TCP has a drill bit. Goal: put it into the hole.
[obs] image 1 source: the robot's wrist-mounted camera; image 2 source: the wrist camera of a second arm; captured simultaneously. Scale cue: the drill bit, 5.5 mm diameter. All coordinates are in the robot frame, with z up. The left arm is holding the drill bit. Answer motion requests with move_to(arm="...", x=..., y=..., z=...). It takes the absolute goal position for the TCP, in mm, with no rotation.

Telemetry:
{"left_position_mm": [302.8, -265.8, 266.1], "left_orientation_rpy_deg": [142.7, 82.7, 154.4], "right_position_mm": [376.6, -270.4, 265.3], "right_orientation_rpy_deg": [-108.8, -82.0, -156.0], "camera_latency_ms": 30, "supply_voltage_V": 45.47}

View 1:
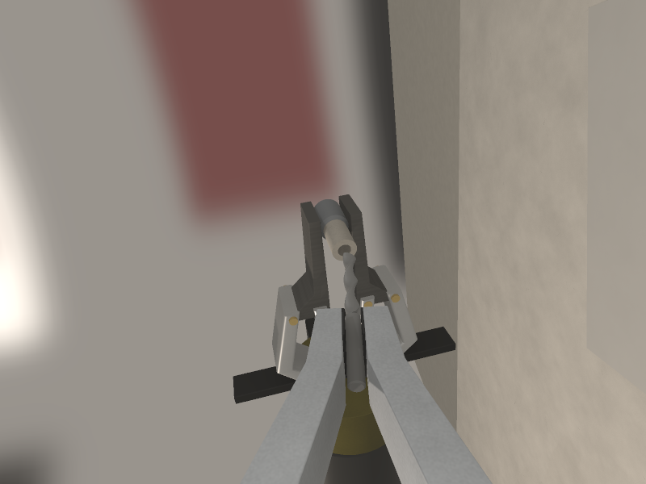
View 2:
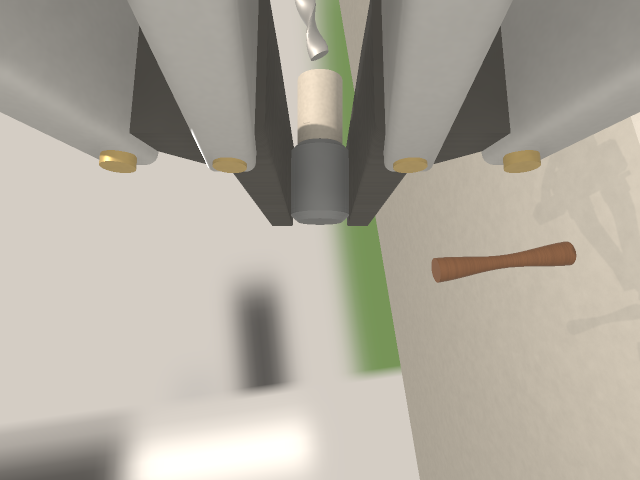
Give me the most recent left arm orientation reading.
[142.7, 82.7, 154.4]
